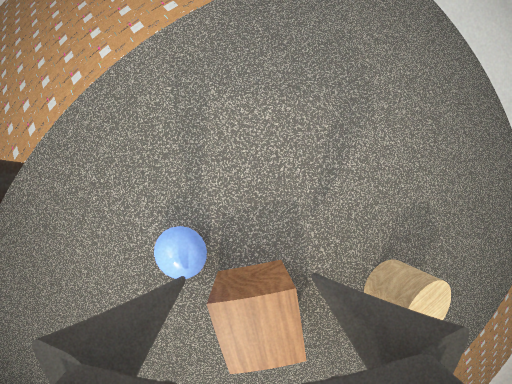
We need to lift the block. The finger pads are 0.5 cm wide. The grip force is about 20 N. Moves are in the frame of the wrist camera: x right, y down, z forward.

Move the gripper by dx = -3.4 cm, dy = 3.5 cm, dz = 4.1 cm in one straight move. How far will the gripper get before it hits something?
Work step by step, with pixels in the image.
Path of the gripper's tip: [248, 279] to [212, 297]
Height above the table: 4.8 cm to 0.6 cm
After 2.4 cm, a finger hits the block at [299, 310].
Answer: About 2.4 cm

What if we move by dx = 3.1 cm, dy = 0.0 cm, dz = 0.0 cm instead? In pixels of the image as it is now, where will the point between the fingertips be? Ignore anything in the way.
[293, 279]

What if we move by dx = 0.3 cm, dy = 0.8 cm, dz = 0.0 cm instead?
[253, 290]

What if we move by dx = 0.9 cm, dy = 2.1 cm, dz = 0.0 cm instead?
[261, 305]

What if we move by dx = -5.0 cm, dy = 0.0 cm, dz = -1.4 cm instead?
[172, 283]

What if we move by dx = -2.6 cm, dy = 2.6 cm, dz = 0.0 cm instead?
[212, 310]

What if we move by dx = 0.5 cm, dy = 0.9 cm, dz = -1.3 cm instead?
[255, 299]
